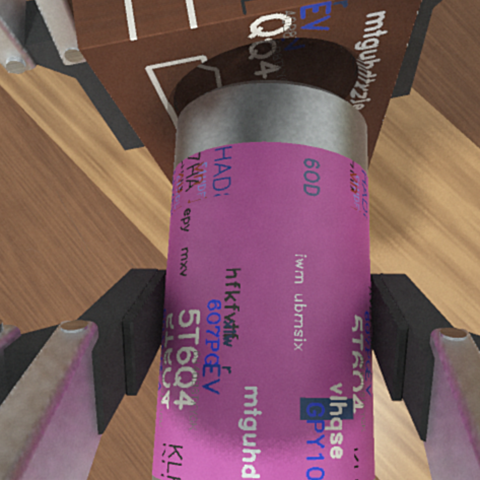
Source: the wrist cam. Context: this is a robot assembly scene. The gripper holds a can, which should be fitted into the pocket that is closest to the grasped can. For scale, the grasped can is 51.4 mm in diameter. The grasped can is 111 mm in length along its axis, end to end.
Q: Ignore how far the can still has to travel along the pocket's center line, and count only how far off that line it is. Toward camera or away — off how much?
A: 3.1 mm toward the camera.
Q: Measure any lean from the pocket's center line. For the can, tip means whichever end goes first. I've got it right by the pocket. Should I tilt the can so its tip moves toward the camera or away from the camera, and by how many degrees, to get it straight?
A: Tip toward the camera, 2°
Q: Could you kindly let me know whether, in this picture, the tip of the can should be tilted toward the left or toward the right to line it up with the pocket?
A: The tip should be tilted toward the left.
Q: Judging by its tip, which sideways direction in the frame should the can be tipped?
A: Left
